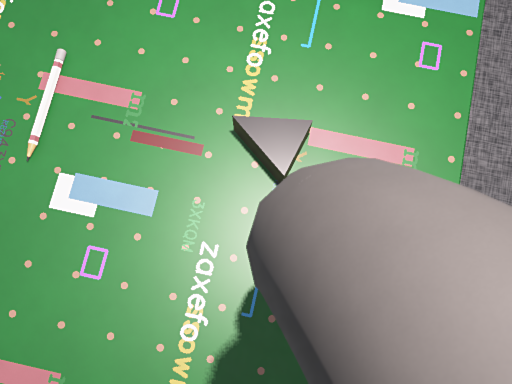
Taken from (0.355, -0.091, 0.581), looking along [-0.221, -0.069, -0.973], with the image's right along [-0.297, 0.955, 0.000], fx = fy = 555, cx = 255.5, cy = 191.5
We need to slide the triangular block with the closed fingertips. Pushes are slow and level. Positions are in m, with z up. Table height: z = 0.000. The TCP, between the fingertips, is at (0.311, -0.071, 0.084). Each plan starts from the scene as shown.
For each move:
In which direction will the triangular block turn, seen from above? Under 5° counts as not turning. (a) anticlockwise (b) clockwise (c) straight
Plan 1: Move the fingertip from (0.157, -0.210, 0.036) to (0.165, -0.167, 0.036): c
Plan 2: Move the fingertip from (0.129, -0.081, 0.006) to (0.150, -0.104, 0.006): c
